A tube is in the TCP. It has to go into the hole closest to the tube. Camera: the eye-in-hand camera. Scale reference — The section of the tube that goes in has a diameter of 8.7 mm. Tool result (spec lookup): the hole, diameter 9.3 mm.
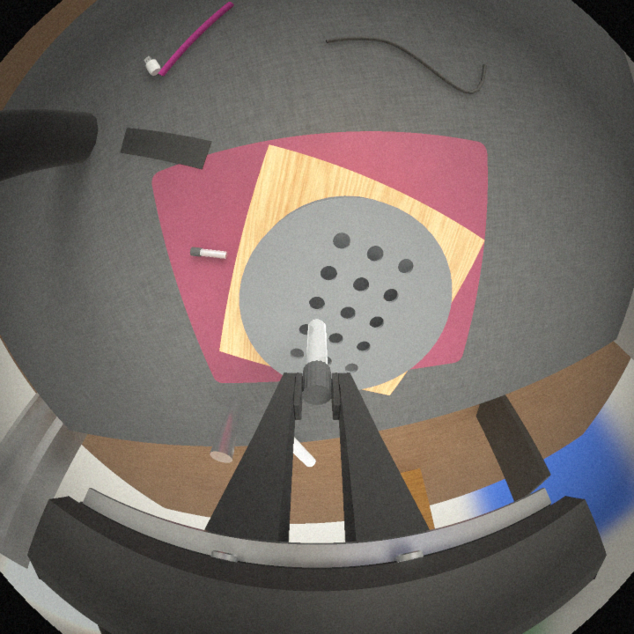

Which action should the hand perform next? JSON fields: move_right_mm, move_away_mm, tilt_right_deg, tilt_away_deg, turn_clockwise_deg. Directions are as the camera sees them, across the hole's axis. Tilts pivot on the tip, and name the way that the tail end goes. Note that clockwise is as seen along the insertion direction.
{"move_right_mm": -0.1, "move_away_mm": 0.1, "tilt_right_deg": 0, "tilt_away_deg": 0, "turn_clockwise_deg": 0}
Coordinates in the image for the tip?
(316, 325)
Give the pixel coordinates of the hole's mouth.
(316, 303)
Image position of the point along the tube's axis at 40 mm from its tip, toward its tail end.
(316, 383)
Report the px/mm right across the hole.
1.7
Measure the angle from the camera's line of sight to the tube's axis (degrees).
32°
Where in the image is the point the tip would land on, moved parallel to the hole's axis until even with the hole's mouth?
(316, 303)
